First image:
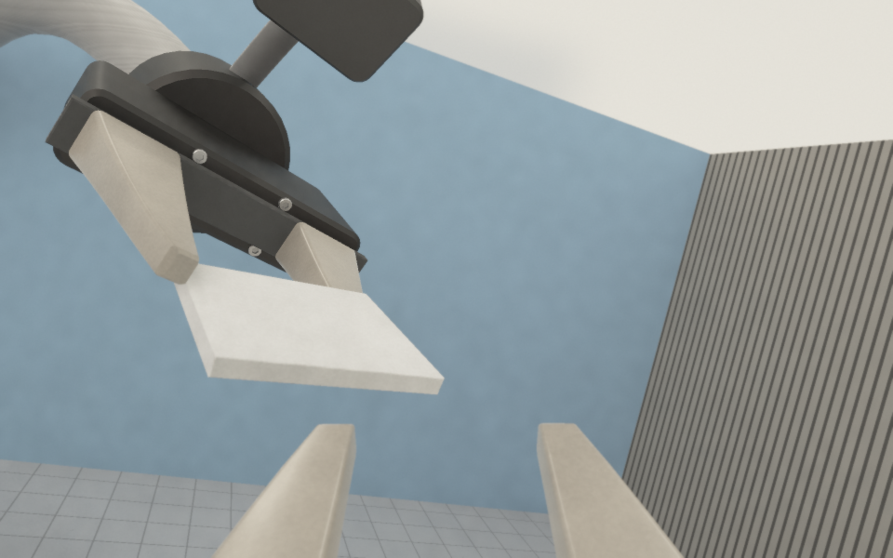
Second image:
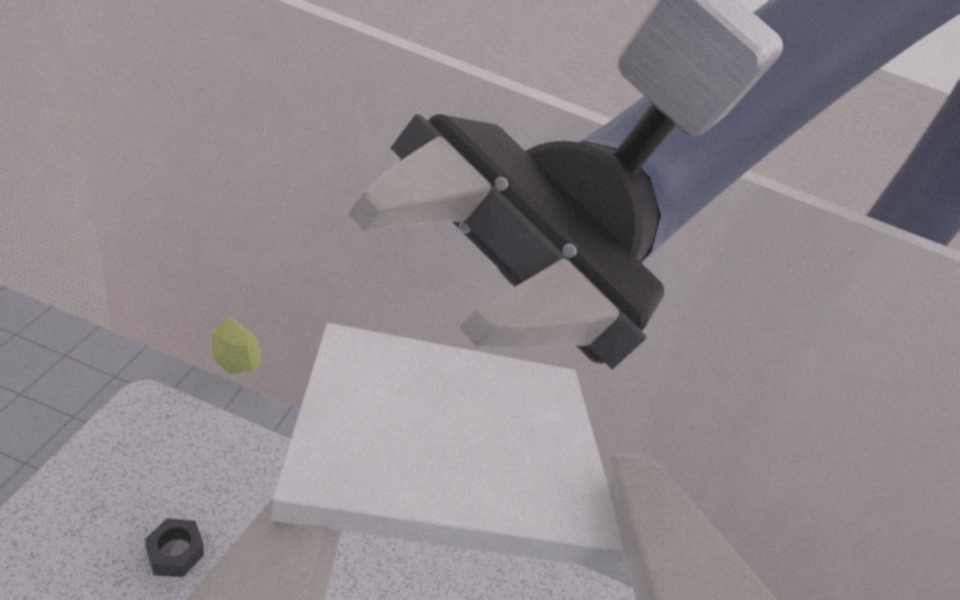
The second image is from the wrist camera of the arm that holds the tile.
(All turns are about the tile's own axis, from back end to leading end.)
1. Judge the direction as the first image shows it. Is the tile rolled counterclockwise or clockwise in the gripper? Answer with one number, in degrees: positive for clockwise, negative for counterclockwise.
-15
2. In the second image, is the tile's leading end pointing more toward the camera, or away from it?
Away
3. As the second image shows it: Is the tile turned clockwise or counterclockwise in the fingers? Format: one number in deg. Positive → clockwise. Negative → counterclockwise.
15
